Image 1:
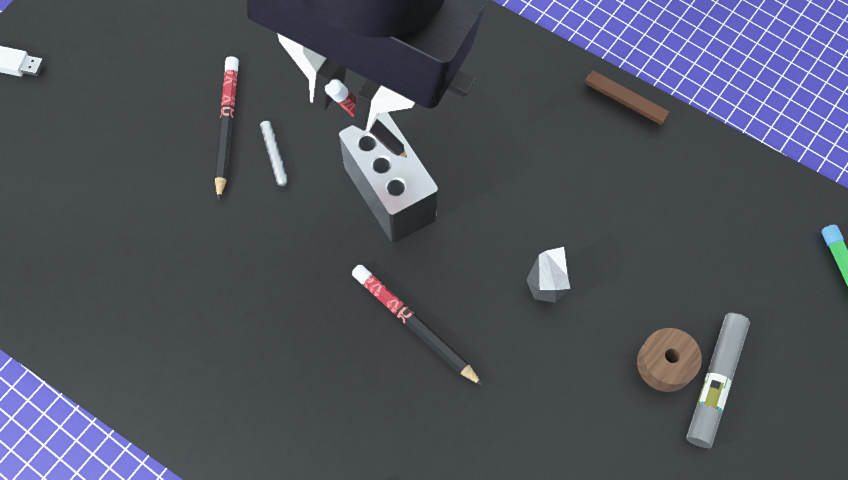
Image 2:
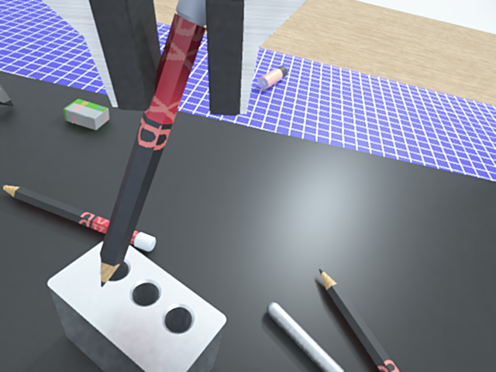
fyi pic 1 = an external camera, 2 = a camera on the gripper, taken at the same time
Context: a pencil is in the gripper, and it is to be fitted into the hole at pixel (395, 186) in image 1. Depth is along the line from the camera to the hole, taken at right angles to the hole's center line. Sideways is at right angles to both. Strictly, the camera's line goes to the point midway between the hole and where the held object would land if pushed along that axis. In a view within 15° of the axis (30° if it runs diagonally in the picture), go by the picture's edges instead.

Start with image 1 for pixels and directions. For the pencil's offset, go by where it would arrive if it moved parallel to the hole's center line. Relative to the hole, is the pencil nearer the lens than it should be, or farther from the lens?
Farther

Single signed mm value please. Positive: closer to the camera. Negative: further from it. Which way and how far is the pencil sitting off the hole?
-14

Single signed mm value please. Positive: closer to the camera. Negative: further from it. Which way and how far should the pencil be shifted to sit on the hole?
14

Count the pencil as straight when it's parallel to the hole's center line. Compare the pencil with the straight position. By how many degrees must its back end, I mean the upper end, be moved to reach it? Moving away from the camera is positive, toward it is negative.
+6°

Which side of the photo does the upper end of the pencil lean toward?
The left.

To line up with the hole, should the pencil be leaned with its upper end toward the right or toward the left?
Its upper end should be leaned toward the right.

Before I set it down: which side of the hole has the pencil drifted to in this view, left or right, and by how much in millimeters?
Right, 7 millimeters

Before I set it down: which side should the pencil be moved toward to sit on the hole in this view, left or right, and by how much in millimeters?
Left, 7 millimeters

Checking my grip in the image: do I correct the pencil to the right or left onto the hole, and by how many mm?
Left, 7 mm
